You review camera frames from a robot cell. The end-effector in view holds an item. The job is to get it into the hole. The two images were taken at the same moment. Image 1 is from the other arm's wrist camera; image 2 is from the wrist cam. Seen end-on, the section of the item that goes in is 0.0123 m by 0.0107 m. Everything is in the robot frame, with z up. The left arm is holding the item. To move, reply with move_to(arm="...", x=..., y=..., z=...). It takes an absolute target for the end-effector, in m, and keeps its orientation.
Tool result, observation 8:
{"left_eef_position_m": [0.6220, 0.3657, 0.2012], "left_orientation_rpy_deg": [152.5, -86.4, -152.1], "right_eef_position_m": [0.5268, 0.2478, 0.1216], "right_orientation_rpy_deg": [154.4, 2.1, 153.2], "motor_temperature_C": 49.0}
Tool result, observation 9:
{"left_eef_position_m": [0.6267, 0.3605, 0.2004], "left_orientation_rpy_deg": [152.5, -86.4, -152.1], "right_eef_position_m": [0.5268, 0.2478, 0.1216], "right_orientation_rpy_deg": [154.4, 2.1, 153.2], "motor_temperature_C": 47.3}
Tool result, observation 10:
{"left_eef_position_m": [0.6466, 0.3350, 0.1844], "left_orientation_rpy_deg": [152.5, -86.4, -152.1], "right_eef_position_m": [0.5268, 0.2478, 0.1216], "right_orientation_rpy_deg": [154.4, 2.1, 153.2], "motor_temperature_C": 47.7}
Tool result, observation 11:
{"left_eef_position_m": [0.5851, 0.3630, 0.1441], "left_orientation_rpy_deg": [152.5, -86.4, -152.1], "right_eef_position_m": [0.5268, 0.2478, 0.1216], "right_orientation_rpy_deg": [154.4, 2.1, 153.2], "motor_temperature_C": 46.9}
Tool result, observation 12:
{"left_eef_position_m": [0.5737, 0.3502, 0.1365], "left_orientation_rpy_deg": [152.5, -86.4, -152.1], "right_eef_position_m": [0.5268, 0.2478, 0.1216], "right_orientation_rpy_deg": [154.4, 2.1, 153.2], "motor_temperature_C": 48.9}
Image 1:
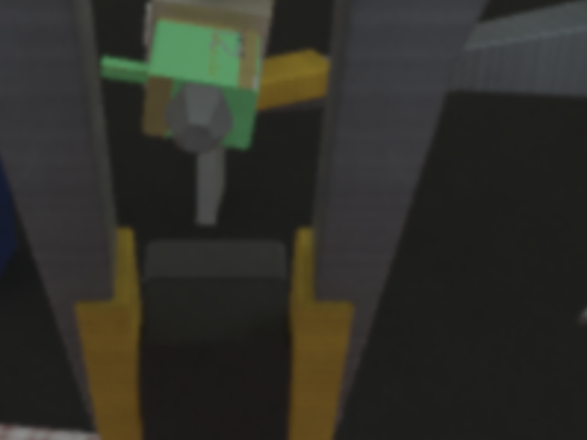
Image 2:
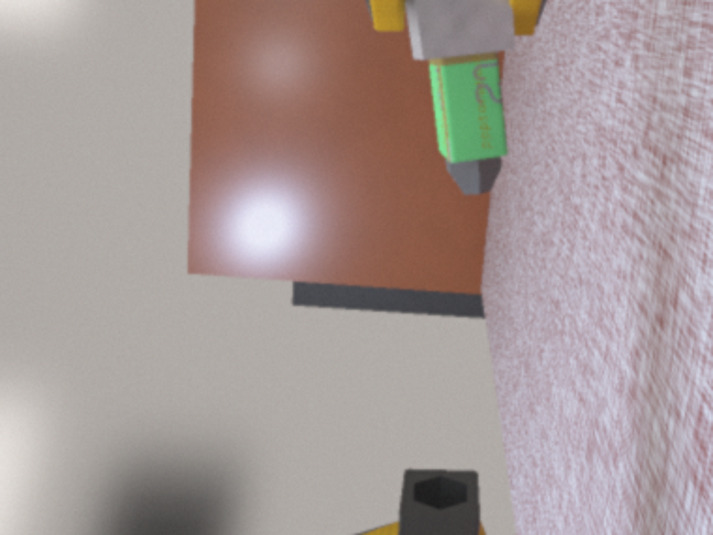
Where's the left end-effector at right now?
[0.5737, 0.3502, 0.1365]

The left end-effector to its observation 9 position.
move_to(arm="left", x=0.6267, y=0.3605, z=0.2004)

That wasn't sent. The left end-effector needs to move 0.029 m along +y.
move_to(arm="left", x=0.5737, y=0.3792, z=0.1365)
